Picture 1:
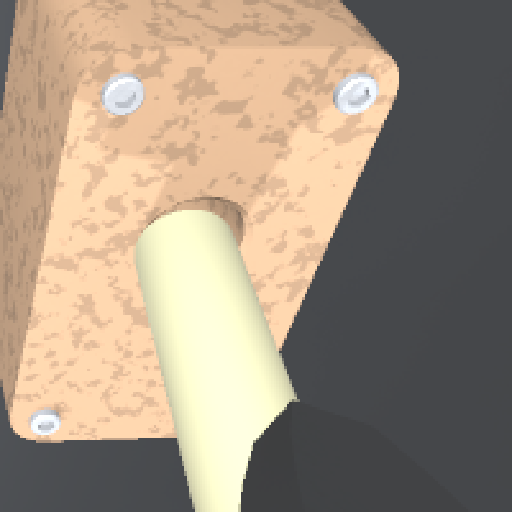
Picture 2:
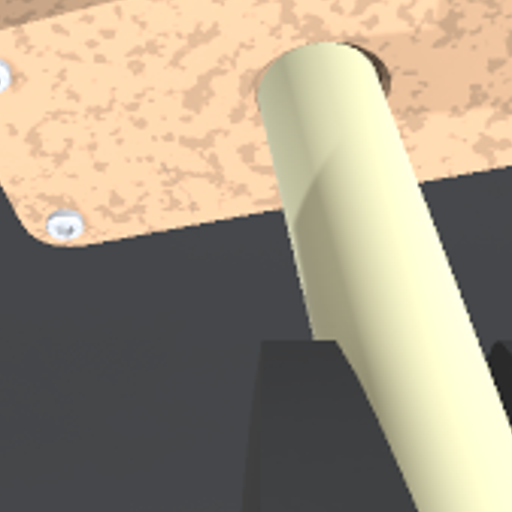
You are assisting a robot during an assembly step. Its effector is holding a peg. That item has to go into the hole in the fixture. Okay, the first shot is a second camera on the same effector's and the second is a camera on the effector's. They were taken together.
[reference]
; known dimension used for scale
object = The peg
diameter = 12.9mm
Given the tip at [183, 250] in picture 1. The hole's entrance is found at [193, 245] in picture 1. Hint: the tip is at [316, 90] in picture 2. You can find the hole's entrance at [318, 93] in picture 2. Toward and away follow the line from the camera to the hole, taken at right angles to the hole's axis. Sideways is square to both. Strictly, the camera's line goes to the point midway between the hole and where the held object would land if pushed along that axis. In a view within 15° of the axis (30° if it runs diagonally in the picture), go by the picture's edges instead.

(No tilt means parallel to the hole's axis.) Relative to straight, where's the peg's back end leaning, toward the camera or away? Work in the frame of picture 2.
It's leaning toward the camera.

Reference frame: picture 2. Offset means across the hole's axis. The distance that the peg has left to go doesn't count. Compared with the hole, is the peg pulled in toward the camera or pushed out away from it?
Pulled in

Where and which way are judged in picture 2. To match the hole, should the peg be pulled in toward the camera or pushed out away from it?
Pushed out
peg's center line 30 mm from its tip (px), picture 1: [233, 411]
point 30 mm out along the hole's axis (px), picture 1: [275, 415]
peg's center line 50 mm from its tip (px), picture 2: [428, 458]
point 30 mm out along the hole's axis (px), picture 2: [360, 310]
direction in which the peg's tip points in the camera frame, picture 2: [0.05, -0.65, 0.76]
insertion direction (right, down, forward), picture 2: [0.07, -0.75, 0.65]
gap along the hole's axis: 1 mm
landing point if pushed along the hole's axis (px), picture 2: [315, 84]
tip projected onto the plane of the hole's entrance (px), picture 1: [181, 245]

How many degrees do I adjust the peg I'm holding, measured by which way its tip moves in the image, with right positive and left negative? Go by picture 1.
-4.4°

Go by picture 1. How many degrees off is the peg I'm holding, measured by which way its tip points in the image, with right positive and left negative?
4.4°
